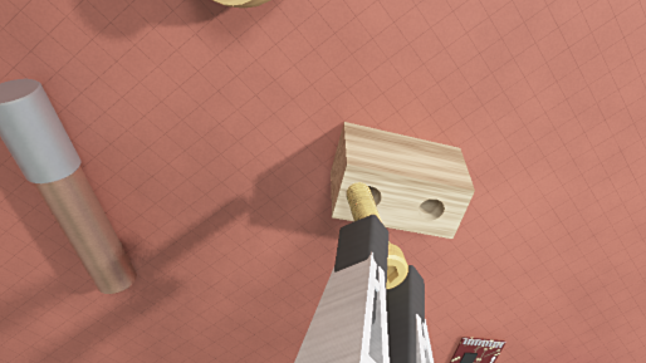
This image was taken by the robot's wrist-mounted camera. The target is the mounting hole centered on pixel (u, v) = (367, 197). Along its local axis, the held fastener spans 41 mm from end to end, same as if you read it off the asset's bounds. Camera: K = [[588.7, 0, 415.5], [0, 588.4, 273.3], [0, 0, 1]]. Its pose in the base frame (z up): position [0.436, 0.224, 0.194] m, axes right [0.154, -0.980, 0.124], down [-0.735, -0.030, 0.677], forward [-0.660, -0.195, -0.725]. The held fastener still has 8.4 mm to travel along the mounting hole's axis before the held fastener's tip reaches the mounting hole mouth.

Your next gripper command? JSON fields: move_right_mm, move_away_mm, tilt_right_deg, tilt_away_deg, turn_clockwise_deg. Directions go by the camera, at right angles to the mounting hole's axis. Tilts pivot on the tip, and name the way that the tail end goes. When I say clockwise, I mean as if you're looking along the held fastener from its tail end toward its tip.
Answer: {"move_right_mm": 3.1, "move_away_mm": 8.4, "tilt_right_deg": -8, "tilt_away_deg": 1, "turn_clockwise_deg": 0}
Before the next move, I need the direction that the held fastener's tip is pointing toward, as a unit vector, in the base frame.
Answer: [-0.05, 0.13, -0.99]
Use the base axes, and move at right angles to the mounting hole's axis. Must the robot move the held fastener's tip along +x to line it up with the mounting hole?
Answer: No
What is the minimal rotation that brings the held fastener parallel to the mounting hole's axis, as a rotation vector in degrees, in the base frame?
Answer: [-8, -3, 0]
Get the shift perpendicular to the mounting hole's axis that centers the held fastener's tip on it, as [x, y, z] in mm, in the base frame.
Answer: [-7.8, -4.6, 0.0]
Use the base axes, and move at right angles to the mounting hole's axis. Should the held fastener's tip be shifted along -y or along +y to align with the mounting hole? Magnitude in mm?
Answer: -y, 4.6 mm
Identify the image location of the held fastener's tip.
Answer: (357, 192)
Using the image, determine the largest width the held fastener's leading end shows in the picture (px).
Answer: 24 px
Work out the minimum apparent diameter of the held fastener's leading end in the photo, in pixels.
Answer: 20 px
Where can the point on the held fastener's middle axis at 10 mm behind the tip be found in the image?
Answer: (363, 209)
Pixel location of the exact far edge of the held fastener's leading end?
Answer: (358, 202)
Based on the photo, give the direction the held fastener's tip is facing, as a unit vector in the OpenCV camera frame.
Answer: [-0.26, -0.64, 0.72]
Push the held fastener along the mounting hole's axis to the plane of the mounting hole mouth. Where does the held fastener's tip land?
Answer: (356, 177)
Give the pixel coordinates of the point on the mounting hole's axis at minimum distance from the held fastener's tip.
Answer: (369, 212)
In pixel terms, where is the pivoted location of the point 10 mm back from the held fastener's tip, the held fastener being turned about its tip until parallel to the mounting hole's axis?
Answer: (359, 210)
